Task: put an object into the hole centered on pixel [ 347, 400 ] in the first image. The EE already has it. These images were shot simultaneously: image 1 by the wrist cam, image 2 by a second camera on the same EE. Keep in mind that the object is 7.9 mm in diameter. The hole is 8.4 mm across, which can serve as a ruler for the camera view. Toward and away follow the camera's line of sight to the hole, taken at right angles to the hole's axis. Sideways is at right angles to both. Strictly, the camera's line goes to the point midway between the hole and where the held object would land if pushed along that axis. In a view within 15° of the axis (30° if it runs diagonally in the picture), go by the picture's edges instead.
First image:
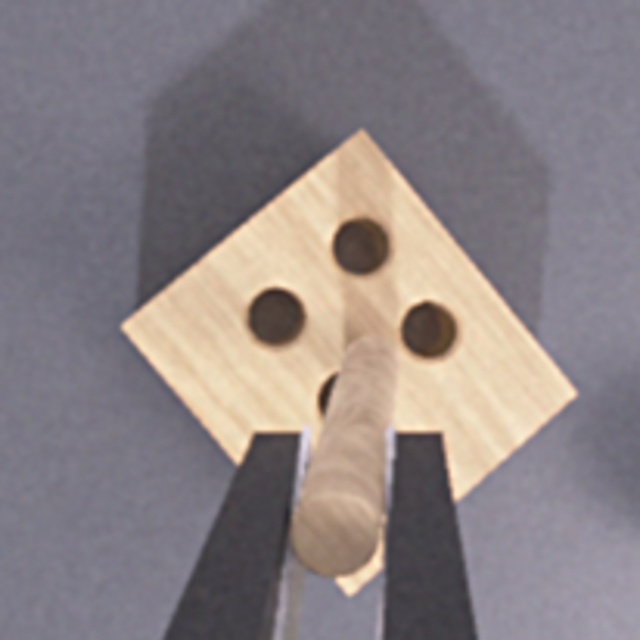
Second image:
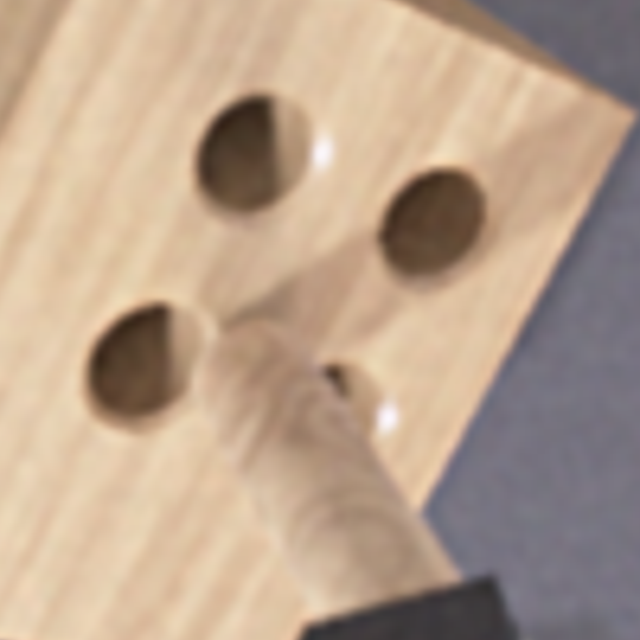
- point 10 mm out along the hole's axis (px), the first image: (354, 407)
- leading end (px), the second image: (251, 374)
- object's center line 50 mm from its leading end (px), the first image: (347, 477)
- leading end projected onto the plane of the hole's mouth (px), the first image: (370, 362)

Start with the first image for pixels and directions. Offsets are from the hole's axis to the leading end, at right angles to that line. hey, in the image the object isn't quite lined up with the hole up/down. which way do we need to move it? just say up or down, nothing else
down

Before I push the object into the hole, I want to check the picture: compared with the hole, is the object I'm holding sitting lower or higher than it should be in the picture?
higher
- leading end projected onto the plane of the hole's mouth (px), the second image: (238, 361)

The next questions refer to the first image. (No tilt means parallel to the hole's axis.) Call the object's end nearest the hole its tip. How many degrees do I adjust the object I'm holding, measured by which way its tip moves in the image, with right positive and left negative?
-9°
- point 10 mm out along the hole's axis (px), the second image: (220, 437)
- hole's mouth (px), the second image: (152, 365)
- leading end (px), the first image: (371, 362)
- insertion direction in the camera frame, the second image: [-0.55, -0.42, 0.72]

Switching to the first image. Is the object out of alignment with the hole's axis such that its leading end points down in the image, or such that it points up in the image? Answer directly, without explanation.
up
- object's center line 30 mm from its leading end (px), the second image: (382, 589)

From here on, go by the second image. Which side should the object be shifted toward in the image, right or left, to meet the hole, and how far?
Left, 4.2 mm

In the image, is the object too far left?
No
